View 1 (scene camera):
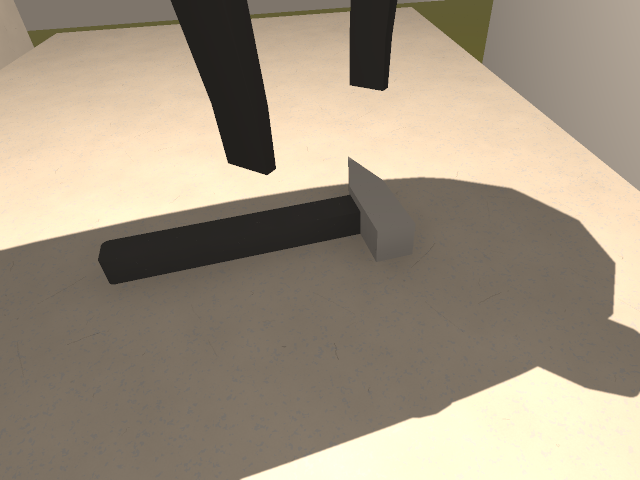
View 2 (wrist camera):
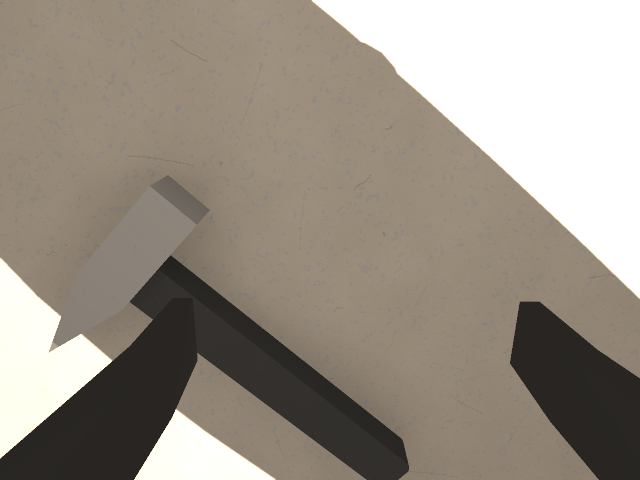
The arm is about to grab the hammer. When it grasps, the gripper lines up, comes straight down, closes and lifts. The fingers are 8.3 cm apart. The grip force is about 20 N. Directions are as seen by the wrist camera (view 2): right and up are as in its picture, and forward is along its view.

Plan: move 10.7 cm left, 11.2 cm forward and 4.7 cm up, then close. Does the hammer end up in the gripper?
No

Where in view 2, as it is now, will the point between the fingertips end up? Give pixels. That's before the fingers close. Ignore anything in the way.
(124, 194)
